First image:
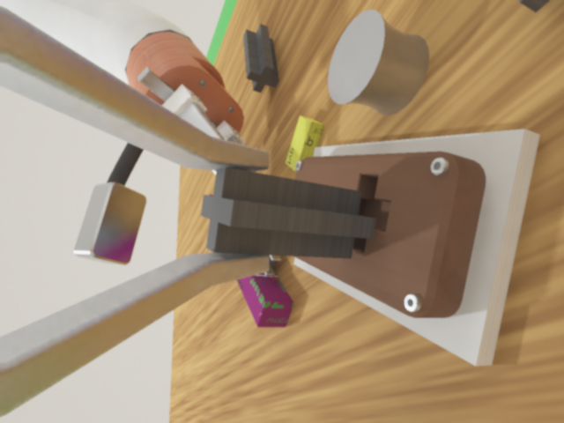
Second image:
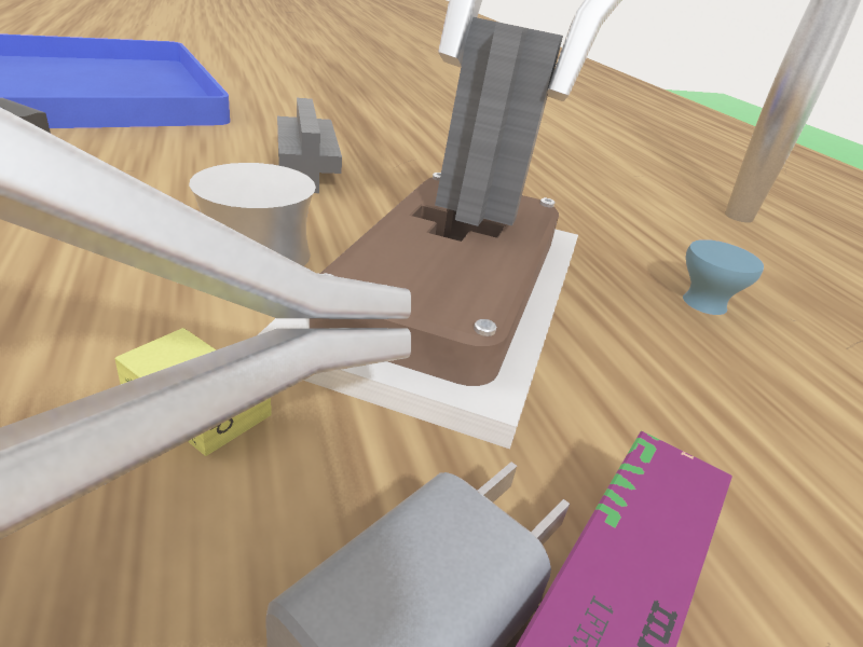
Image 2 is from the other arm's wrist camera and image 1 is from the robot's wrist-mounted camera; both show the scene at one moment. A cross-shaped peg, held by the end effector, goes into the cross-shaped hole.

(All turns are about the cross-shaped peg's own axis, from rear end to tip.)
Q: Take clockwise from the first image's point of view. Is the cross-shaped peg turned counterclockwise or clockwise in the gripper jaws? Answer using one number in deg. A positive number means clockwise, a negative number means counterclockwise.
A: 6
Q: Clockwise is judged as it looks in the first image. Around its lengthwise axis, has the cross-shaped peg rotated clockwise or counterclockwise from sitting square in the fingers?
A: Clockwise
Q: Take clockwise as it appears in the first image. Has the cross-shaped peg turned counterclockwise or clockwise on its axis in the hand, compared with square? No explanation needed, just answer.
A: Clockwise
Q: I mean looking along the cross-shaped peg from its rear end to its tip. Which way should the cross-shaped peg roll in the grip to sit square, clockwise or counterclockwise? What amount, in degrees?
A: Counterclockwise, 6°
